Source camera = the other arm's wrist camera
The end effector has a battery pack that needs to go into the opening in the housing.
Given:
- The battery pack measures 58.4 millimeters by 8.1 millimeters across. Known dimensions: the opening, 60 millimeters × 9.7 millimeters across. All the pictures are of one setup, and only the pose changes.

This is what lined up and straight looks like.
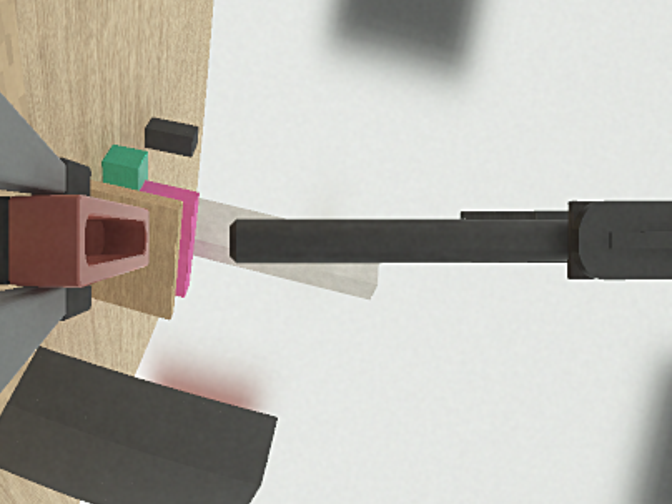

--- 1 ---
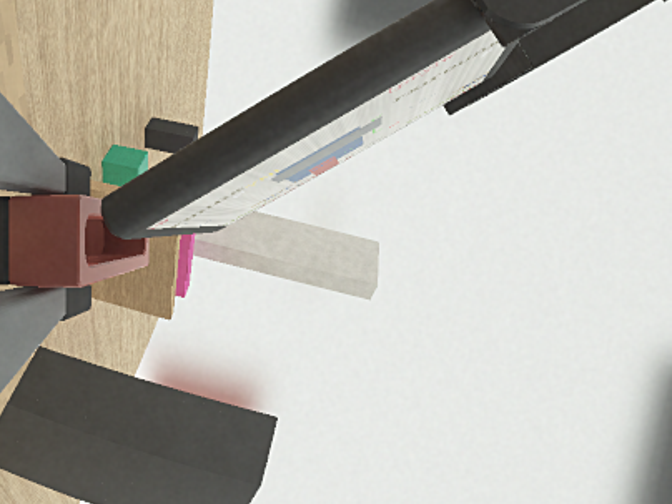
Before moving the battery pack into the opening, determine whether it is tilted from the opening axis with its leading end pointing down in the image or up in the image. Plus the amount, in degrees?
Down, 27.5 degrees
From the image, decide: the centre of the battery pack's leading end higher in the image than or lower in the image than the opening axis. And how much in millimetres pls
Higher, 4.1 mm
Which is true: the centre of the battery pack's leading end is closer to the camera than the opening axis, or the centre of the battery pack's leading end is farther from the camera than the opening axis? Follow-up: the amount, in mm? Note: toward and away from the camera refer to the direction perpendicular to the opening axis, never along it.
Closer, 11.7 mm
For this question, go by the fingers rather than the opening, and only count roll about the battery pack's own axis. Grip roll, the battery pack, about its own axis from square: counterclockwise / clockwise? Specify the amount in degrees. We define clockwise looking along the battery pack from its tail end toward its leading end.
Clockwise, 1.3 degrees
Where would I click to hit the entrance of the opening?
(122, 238)
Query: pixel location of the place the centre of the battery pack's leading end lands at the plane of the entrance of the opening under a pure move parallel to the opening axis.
(110, 220)

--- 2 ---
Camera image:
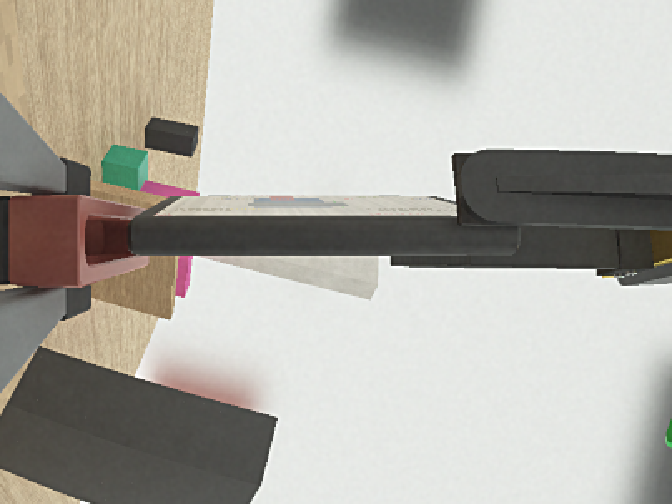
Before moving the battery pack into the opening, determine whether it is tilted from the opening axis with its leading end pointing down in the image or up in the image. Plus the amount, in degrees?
0.0 degrees
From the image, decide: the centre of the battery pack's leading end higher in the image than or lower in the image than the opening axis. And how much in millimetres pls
Higher, 4.5 mm
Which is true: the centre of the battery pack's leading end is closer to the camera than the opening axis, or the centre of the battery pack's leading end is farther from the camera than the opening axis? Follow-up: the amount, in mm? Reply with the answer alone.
Farther, 9.2 mm
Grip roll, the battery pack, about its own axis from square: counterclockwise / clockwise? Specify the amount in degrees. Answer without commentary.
Counterclockwise, 19.8 degrees
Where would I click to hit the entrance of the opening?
(122, 238)
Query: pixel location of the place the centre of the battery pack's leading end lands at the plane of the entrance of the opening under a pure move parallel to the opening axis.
(131, 220)
